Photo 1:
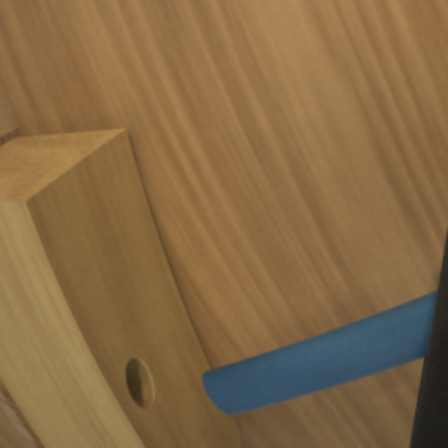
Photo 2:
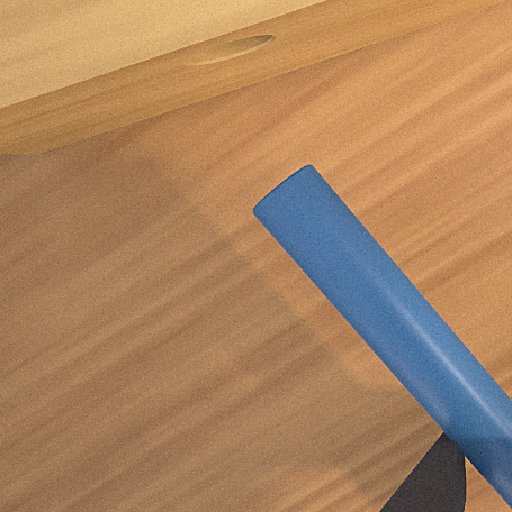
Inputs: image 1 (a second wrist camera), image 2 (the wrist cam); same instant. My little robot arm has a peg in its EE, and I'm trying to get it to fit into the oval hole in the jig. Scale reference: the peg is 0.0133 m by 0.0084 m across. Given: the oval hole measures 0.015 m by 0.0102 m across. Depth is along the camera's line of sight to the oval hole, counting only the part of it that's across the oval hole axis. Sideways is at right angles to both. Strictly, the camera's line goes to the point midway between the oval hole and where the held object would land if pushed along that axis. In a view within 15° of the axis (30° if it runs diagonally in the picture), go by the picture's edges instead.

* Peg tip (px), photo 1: (219,393)
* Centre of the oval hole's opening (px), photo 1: (140,383)
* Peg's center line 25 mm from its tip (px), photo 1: (300,369)
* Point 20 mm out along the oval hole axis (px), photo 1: (206,390)
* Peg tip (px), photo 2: (280,187)
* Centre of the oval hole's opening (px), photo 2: (230,50)
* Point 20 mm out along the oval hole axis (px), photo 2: (273,166)
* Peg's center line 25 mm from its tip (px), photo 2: (377,298)
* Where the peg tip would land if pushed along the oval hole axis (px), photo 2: (229,49)
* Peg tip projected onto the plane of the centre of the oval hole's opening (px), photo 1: (139,385)
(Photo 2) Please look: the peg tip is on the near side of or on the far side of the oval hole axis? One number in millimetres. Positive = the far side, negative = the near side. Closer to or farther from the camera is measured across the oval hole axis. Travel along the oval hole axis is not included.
-0.9
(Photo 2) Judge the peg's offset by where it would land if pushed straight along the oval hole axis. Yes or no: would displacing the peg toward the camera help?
No
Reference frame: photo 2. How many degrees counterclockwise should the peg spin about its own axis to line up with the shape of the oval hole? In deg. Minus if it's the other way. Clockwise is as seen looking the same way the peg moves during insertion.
2
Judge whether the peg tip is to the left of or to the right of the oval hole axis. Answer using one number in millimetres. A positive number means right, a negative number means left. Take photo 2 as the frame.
-0.1
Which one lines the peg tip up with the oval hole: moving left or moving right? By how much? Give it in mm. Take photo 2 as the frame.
0.1 mm right
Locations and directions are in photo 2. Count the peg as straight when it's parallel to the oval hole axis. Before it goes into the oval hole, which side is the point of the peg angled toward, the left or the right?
It's angled toward the left.
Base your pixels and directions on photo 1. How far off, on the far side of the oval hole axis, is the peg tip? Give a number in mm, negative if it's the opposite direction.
-0.7
